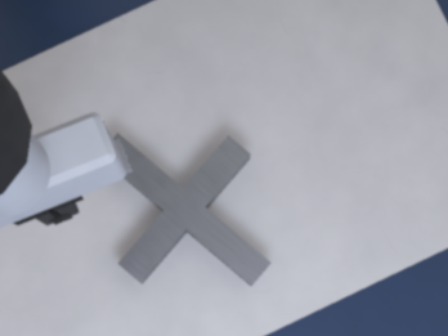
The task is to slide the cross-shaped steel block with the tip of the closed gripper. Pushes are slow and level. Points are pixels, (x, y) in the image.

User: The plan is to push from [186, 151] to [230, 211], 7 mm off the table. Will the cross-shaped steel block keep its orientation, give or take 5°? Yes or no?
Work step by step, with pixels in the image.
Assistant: In the image, it goes mostly down.
The center of mass is at [185, 210].
The push's line passes right of the center of mass.
Pushing down, right of the center of mass, turns it clockwise.
Answer: No
